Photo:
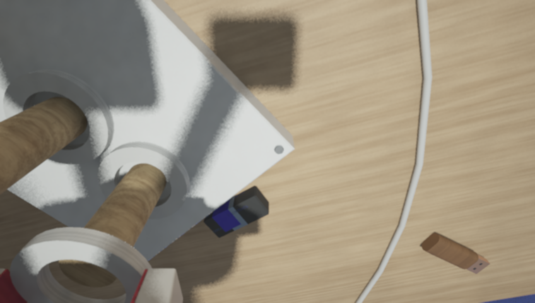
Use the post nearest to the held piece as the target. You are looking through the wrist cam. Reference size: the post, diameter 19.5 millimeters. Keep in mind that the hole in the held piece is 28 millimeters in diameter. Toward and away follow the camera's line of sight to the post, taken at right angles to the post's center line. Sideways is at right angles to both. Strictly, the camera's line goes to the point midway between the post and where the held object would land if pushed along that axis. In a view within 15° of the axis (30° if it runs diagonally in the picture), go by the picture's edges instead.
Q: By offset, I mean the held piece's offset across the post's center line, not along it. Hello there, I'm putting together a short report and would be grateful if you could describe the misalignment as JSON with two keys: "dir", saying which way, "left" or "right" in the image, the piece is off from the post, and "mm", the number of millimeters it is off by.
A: {"dir": "right", "mm": 1.8}
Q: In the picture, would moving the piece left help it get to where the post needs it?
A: Yes
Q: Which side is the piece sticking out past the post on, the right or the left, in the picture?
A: right
